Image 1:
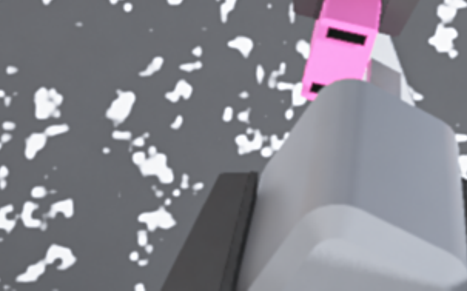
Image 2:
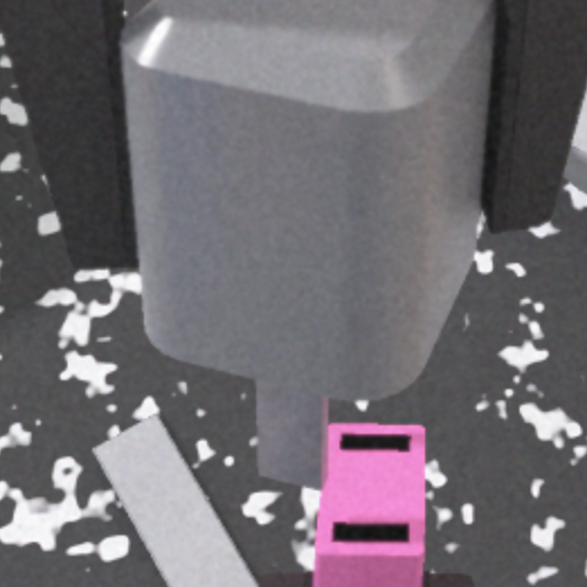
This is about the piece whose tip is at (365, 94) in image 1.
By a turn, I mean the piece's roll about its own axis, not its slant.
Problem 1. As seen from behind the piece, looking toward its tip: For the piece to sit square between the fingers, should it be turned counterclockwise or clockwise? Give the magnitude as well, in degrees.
counterclockwise, 28.7°
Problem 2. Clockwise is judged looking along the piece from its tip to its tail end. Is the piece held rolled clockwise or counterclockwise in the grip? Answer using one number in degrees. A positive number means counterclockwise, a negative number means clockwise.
28.7
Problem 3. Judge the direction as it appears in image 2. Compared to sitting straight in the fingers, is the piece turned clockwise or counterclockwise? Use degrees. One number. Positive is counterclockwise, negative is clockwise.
-28.7
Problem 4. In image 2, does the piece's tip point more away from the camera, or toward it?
away
